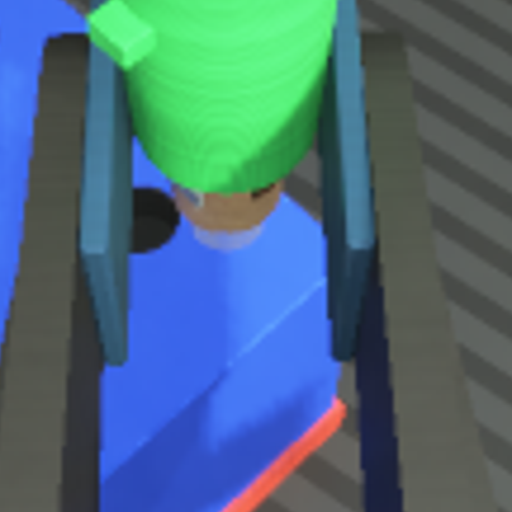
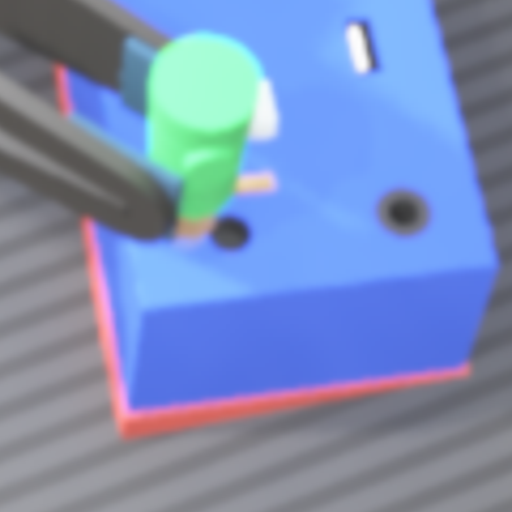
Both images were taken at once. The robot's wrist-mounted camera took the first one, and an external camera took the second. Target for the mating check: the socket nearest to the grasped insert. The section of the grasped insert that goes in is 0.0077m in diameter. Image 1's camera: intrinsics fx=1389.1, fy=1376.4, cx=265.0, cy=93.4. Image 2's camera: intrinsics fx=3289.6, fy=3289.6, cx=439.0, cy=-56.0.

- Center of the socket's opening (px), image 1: [140, 218]
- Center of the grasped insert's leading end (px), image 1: [227, 217]
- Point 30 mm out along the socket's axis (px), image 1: [118, 55]
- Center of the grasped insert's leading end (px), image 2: [184, 231]
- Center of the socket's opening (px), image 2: [230, 233]
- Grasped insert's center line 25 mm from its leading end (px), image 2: [194, 162]
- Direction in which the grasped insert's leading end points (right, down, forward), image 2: [-0.14, 0.56, 0.82]
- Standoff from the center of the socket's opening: 9.0 mm
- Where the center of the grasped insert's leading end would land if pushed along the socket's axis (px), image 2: [180, 255]
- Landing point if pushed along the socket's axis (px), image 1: [228, 259]
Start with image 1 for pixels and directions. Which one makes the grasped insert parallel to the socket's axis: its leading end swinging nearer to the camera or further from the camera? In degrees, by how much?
0.3 degrees nearer
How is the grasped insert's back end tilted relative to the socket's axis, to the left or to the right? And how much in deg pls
0.3 degrees right
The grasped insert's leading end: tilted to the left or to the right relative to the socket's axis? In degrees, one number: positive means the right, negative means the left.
-0.3
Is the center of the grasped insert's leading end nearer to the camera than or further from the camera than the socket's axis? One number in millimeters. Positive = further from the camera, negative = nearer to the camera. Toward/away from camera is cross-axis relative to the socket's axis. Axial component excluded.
-5.8
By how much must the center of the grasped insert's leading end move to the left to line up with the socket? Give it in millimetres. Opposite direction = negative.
8.9
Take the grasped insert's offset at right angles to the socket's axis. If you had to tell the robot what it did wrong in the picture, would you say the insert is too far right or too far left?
I'd say it's too far right.
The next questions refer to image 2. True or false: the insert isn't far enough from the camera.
True
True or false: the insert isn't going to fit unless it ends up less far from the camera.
False
